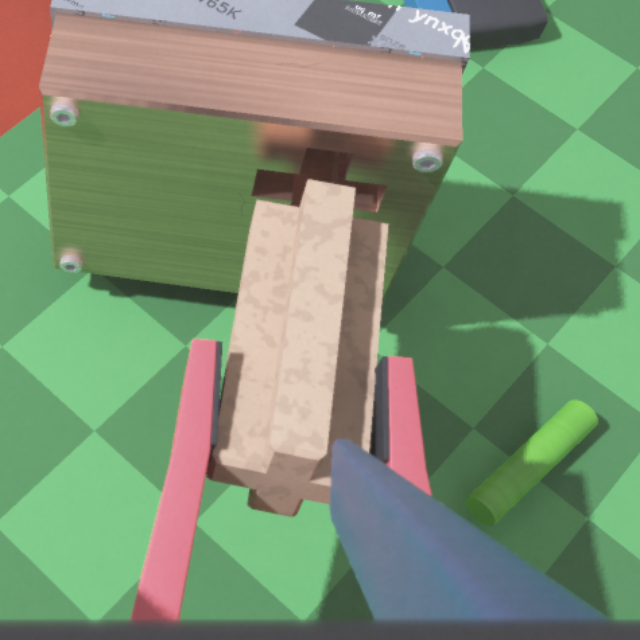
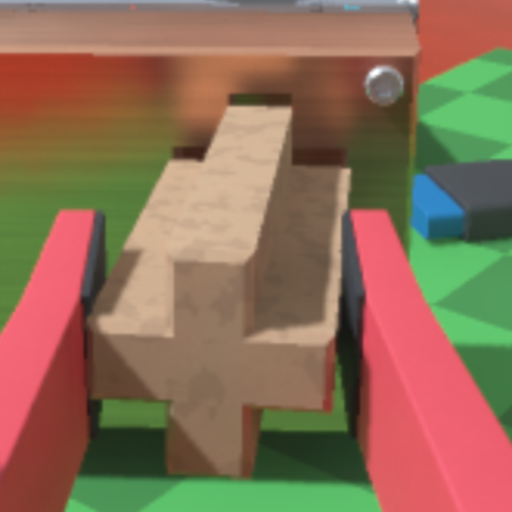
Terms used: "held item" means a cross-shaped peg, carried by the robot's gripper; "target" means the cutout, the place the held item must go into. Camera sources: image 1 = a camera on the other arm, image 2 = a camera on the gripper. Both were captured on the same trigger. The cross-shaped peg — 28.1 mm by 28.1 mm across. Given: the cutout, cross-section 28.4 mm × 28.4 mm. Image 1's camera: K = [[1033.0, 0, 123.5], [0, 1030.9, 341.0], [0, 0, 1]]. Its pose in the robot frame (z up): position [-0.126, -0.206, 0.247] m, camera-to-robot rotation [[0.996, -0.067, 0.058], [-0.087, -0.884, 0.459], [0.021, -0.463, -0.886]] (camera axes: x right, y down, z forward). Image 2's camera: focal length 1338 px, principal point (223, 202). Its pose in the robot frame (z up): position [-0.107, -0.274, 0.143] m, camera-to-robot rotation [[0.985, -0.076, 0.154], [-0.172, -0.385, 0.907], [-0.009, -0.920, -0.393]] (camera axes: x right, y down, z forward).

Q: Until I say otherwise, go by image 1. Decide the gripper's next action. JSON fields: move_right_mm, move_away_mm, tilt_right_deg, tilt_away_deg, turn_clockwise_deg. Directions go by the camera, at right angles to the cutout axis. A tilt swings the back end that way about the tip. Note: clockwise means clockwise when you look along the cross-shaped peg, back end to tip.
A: {"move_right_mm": -0.5, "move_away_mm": 1.0, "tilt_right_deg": 3, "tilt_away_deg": 5, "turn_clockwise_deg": -1}
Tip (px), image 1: (318, 222)
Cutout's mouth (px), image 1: (318, 190)
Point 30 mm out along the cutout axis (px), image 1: (309, 307)
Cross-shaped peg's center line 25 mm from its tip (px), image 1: (305, 316)
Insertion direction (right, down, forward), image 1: [0.14, -0.88, 0.46]
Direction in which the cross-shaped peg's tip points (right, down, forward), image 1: [0.20, -0.83, 0.52]
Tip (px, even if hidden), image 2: (259, 192)
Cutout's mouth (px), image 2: (259, 176)
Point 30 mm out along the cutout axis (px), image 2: (252, 255)
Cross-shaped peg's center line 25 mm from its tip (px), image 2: (242, 249)
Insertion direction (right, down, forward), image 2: [0.06, -0.39, 0.92]
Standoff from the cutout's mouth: 9.2 mm
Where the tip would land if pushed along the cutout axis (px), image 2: (261, 170)
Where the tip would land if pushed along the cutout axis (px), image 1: (320, 188)
